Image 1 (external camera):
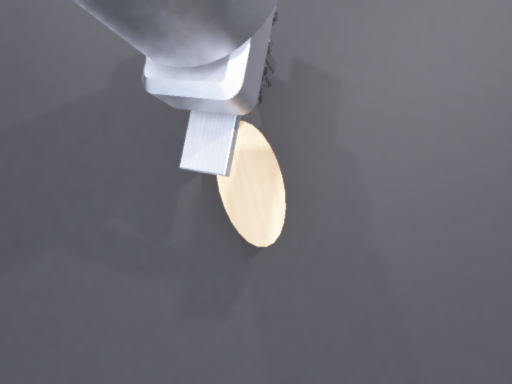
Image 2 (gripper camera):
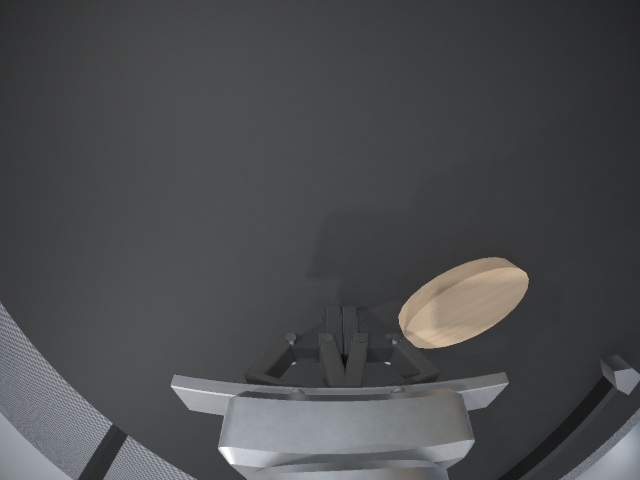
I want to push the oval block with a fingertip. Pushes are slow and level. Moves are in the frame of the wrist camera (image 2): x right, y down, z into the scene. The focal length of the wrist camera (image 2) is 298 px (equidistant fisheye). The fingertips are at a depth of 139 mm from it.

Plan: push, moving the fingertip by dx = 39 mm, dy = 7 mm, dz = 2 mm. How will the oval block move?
It slides, and turns counterclockwise by about 20° (seen from above).

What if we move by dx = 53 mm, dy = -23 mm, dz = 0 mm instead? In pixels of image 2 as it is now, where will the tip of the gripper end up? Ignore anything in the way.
(446, 267)

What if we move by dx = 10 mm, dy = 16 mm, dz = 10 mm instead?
(357, 339)

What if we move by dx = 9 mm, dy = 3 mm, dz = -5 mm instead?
(361, 324)

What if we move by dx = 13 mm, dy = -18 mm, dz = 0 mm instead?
(368, 279)
